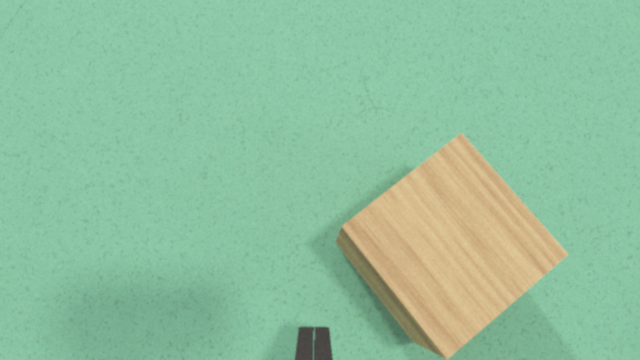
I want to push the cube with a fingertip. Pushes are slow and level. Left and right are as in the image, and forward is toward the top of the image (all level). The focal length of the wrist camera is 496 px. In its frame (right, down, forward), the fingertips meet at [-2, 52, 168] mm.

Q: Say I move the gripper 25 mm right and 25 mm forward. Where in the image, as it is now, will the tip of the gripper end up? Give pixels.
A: [385, 258]

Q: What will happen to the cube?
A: It slides, and turns clockwise by about 10° (seen from above).

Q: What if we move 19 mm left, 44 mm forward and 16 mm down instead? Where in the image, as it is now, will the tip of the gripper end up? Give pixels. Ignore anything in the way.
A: [266, 213]

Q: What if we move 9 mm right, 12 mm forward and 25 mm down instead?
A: [338, 298]

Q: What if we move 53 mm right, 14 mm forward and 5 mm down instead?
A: [462, 291]
